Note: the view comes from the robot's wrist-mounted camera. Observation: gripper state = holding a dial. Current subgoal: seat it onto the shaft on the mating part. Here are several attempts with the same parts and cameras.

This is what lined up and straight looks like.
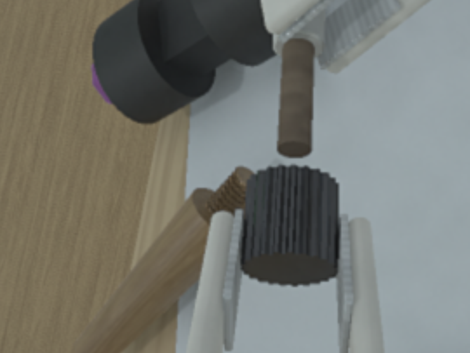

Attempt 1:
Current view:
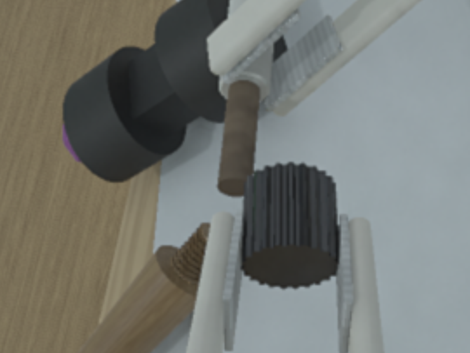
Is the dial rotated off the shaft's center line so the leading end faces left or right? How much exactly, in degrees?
left, 2°
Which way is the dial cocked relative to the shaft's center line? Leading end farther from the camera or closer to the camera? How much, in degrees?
0°

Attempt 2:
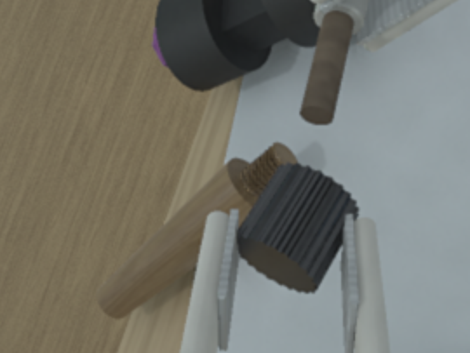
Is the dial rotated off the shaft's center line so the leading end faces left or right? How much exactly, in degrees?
right, 17°

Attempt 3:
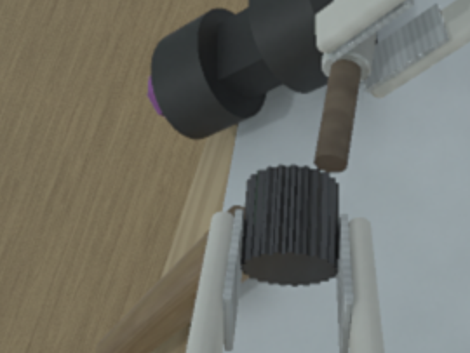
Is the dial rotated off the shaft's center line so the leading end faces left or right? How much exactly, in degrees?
left, 8°
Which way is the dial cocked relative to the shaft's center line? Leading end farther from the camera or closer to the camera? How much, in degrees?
closer, 3°

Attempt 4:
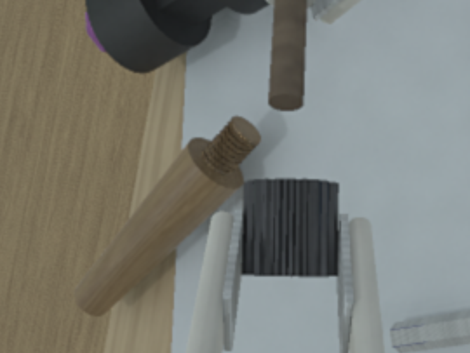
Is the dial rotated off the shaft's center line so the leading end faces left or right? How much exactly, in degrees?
left, 2°
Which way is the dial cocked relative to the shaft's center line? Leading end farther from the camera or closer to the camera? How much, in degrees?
closer, 16°
